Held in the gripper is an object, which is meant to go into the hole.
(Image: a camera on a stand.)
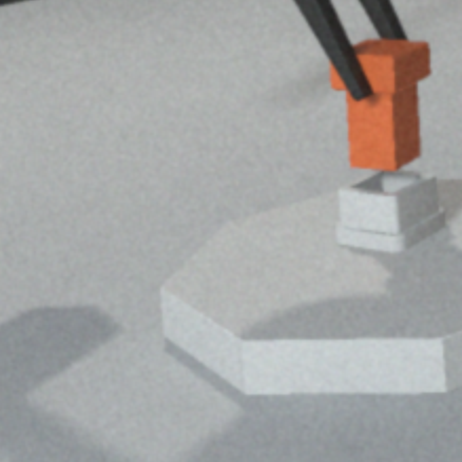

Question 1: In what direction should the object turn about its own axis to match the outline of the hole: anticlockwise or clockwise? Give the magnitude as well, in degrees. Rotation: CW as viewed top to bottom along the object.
7 degrees clockwise

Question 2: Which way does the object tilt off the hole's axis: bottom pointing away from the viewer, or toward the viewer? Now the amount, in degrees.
1 degree toward

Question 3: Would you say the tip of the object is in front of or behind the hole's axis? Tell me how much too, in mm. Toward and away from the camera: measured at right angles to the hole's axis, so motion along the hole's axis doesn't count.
Hard to tell from this view: somewhere between 4.0 mm in front and 6.0 mm behind. I'd look again from closer, or from another side.

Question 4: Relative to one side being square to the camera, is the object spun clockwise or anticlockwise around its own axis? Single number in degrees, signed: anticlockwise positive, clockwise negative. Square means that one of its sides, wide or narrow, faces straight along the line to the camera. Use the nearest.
-31
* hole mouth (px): (387, 181)
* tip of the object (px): (386, 162)
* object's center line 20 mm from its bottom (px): (382, 104)
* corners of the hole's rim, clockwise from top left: (349, 187), (382, 171), (424, 176), (392, 193)
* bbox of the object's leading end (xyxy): [350, 153, 421, 171]
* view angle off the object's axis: 74 degrees
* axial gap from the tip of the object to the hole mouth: 6.8 mm
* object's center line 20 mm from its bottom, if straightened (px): (381, 104)
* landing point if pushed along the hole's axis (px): (387, 181)
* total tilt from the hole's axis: 1 degree
